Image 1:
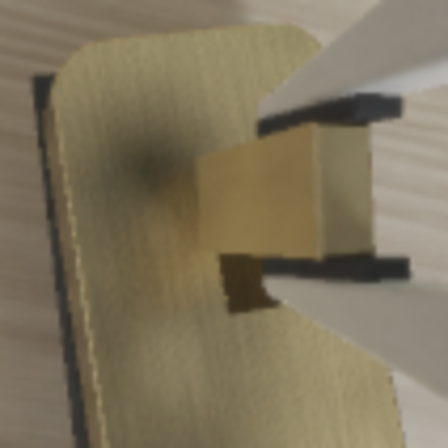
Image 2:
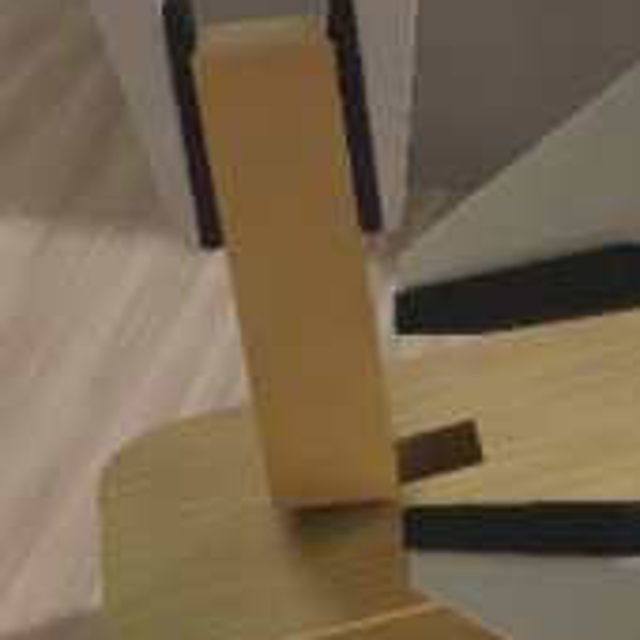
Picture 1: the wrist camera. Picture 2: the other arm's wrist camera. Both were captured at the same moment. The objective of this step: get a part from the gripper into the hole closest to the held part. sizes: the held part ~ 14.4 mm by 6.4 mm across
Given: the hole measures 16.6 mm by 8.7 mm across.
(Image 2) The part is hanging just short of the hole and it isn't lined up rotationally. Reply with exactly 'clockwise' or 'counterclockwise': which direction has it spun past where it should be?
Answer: clockwise

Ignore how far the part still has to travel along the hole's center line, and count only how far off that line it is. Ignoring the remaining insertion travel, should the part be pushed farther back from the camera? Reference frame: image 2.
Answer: Yes.

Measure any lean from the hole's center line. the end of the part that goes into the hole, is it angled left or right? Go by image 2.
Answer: left

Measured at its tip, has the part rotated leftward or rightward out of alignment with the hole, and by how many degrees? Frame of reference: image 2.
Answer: Leftward, 7.0°

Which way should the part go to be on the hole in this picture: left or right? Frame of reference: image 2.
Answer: right

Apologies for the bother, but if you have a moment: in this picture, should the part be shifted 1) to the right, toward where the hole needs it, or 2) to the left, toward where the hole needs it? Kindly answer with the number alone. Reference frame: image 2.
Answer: 1
